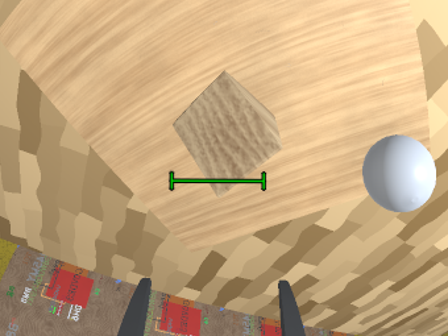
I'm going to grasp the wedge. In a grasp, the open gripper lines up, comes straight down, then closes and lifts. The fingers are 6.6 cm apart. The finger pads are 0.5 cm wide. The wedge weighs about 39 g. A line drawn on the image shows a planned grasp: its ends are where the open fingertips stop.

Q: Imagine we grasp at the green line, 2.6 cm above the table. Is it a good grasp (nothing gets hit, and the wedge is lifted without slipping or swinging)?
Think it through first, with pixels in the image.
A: Open fingertips: (171, 180) and (263, 181)
Way in: clear.
The fingers overlap it by 1.9 cm from their tips.
They meet a corner or a slope.
That's too steep for friction to hold.
Answer: No.
